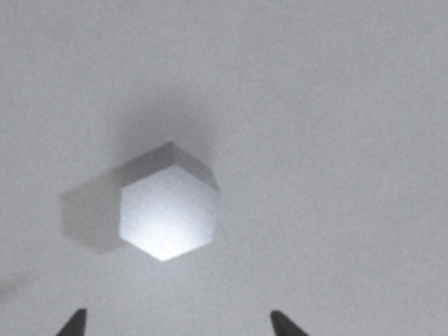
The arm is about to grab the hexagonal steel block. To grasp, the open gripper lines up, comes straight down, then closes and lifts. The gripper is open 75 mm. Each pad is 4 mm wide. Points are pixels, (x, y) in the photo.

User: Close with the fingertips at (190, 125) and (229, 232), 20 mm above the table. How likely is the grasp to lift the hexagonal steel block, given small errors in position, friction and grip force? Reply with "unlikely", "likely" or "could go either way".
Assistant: unlikely
